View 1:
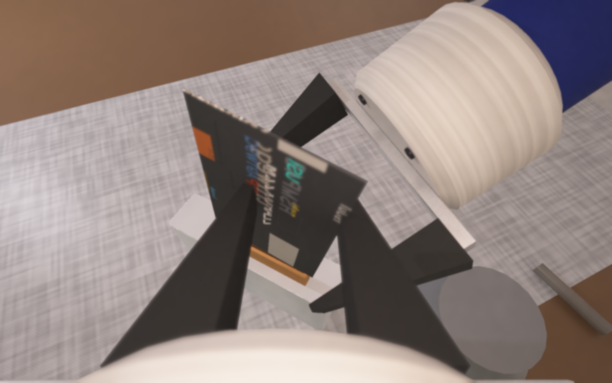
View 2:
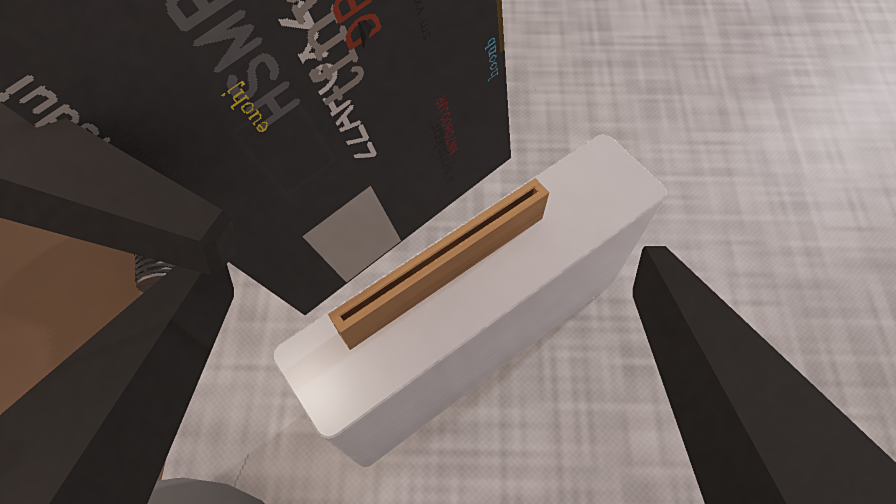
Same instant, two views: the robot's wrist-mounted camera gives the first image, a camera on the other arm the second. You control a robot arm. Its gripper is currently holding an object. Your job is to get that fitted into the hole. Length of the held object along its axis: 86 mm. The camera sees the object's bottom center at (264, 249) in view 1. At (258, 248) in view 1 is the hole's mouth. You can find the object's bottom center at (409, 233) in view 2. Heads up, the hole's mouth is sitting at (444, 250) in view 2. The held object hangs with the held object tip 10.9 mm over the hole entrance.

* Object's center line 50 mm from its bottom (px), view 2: (332, 78)
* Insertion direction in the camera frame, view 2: [0.01, 0.44, 0.90]
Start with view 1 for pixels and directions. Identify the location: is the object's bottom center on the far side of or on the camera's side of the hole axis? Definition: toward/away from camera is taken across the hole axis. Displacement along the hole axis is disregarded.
Camera's side
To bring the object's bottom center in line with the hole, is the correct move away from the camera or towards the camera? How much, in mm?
Away, 6.7 mm
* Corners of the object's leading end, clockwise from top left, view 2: (308, 308), (503, 159), (506, 162), (310, 311)
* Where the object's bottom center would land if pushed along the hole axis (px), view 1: (266, 258)
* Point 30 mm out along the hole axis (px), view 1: (250, 220)
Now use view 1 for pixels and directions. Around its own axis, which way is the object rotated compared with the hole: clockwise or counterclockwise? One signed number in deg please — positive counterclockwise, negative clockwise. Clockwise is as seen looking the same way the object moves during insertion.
1
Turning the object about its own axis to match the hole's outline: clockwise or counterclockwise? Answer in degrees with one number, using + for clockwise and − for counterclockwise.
1
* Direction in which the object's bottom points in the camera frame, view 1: [-0.14, 0.50, 0.85]
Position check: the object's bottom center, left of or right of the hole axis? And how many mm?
Right, 2.3 mm
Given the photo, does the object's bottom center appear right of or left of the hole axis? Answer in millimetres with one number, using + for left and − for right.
-2.3
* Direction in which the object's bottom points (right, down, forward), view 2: [0.13, 0.35, 0.93]
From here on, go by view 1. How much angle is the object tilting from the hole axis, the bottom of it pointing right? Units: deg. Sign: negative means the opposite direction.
-6
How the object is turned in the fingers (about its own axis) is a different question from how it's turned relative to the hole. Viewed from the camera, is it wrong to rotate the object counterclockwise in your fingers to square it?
No
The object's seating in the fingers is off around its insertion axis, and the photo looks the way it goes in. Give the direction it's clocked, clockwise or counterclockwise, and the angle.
clockwise, 28°
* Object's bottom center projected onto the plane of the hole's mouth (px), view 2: (413, 256)
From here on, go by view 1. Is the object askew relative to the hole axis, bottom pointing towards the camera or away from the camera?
Away
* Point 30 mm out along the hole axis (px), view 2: (440, 174)
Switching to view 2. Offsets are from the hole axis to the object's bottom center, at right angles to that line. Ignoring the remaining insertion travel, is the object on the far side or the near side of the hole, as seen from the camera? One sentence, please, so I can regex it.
It is on the near side.
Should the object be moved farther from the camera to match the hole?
Yes
